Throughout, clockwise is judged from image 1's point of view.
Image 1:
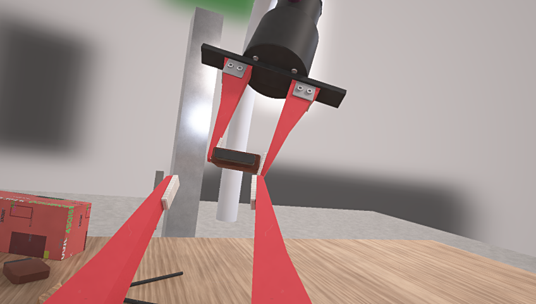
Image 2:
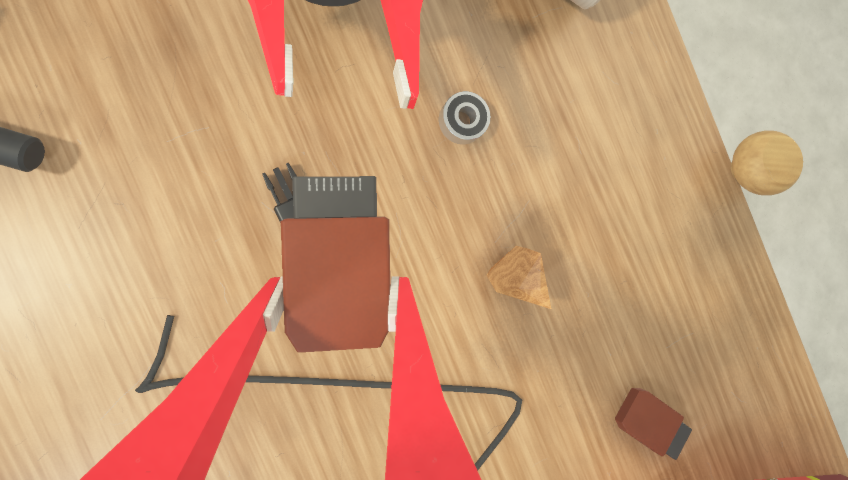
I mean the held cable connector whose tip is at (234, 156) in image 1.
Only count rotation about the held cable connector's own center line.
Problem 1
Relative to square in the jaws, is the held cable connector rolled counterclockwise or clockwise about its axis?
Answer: Counterclockwise
